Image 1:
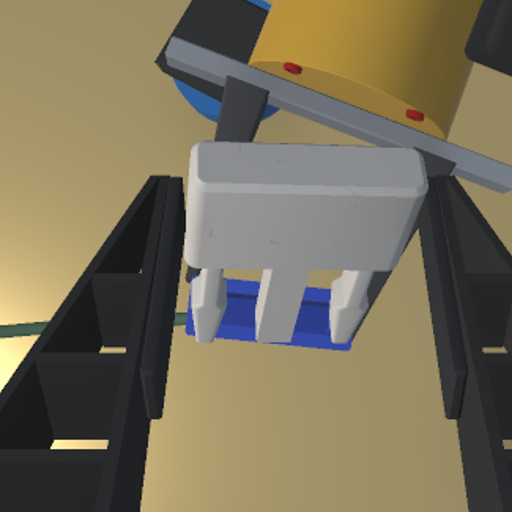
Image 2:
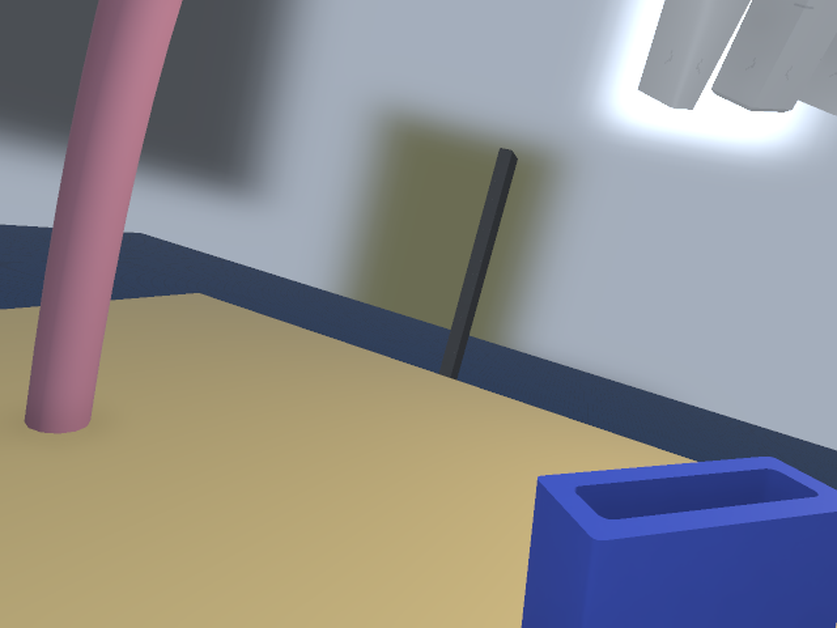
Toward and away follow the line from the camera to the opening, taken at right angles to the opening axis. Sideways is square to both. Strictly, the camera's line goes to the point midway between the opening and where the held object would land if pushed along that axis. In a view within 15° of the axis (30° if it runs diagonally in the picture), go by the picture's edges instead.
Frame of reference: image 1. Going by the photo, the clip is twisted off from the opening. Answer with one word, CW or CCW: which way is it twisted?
CCW
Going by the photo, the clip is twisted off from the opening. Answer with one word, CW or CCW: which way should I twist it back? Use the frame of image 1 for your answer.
CW
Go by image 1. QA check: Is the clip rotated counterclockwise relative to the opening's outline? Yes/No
Yes
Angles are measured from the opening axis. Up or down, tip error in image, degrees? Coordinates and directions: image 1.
Down 27°
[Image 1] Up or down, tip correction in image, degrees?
Up 27°
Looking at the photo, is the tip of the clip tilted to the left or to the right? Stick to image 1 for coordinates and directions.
To the left.
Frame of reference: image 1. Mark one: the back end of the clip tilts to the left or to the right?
right
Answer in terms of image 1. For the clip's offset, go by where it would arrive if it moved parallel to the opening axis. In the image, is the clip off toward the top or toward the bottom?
Bottom
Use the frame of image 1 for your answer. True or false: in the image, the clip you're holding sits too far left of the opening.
True
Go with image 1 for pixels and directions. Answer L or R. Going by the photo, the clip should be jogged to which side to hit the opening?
R
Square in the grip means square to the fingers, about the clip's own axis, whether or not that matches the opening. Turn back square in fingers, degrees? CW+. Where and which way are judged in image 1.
+4°
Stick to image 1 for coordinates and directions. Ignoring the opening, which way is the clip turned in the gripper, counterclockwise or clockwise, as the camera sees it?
It's turned counterclockwise in the gripper.
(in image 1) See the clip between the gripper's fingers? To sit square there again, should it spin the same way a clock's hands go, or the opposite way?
It should spin the same way as a clock's hands, by 4°.
